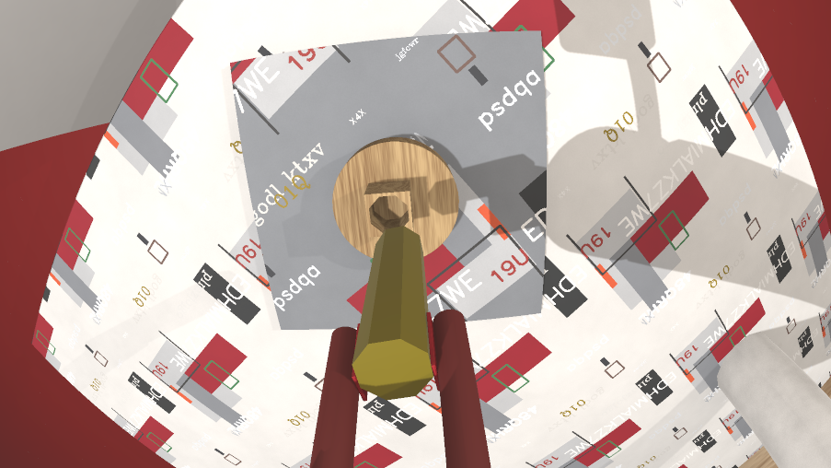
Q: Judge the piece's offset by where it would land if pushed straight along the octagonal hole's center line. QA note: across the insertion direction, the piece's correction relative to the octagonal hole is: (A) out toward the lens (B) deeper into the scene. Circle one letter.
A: A

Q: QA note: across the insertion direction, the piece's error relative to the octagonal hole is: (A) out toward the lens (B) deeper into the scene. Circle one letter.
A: B

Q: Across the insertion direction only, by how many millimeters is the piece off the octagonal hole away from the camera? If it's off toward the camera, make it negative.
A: +2 mm

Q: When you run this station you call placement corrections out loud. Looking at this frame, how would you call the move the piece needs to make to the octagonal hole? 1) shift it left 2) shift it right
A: 1
